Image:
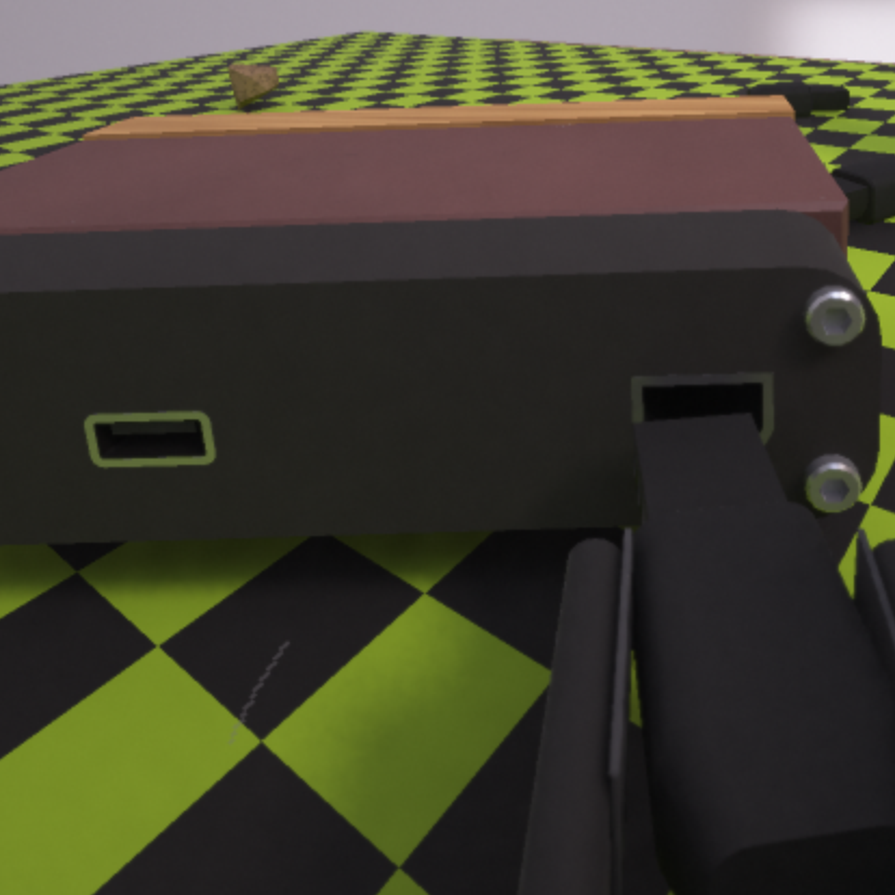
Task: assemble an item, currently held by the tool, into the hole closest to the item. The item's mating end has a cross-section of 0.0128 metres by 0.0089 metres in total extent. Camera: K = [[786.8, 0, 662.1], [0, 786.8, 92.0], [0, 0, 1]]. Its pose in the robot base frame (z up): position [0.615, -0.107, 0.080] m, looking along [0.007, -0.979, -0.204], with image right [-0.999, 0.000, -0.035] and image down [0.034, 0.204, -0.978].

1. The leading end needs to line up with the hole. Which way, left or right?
right

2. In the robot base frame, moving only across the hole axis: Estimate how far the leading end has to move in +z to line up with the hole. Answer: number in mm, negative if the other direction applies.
1

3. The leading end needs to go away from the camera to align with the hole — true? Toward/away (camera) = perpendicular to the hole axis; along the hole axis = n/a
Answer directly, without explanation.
no

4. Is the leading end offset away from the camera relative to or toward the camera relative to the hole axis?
away

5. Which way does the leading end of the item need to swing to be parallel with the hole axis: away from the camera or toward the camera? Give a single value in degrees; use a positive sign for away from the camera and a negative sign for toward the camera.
-0.3

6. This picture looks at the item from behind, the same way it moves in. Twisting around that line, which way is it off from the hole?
Clockwise.

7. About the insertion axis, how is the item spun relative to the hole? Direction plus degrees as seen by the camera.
CW 2.0°

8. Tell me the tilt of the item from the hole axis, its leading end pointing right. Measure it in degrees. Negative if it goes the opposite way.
-7.8

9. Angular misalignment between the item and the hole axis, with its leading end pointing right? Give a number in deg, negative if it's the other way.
-7.8

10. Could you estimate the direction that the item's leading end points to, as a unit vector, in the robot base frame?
[0.14, -0.99, -0.01]

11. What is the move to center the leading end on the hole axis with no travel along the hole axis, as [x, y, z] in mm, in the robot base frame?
[-1.4, 0.0, 1.4]

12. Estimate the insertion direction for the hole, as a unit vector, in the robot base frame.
[0.00, -1.00, 0.00]
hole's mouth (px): [703, 422]
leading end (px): [691, 453]
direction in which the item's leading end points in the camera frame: [-0.14, -0.19, 0.97]
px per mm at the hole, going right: 8.9
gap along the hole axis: 3 mm
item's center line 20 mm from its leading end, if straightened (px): [700, 608]
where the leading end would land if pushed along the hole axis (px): [690, 433]
